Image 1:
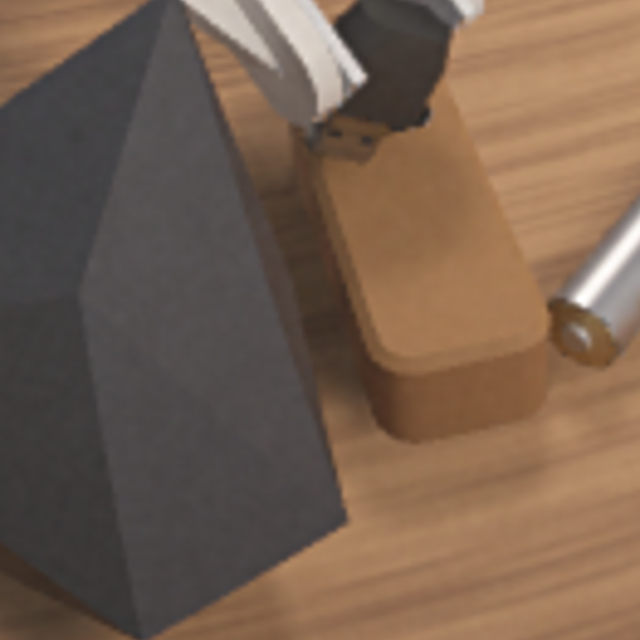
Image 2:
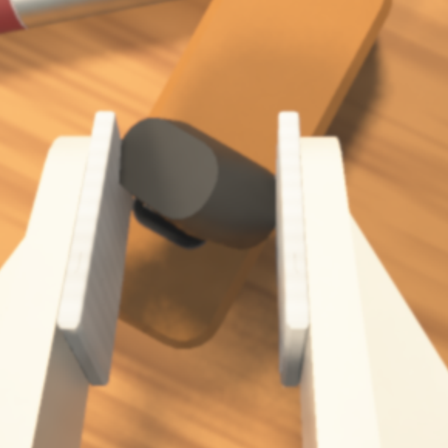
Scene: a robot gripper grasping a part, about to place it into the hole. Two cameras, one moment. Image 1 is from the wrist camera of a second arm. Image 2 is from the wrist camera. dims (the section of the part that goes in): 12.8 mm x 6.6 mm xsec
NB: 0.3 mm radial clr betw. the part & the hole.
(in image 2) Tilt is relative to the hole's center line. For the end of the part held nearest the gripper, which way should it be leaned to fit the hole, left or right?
right
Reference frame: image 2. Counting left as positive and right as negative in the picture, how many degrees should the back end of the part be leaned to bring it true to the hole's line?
-25°
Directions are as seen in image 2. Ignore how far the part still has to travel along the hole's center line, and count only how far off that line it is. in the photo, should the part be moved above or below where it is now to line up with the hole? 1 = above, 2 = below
2
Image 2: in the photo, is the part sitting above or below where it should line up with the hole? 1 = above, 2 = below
1
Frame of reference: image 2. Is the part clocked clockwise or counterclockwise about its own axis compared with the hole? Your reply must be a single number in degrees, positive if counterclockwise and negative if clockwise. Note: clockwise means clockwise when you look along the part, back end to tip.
-2
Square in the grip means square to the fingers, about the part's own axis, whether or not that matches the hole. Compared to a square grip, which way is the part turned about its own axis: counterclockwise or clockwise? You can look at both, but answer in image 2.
clockwise
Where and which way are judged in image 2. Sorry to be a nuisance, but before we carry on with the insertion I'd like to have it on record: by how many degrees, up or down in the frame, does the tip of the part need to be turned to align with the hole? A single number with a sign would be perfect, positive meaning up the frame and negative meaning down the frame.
+12°
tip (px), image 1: [334, 146]
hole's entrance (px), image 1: [390, 117]
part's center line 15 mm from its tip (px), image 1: [373, 75]
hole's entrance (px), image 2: [172, 215]
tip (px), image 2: [255, 206]
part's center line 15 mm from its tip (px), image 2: [210, 186]
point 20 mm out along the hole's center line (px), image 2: [156, 222]
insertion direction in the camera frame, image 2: [0.00, 0.06, 1.00]
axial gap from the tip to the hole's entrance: 3.1 mm
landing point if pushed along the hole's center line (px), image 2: [254, 206]
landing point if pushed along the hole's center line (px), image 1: [336, 159]
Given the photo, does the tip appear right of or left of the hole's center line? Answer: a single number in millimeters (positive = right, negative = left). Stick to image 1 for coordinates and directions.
-9.4
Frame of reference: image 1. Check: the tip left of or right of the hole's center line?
left
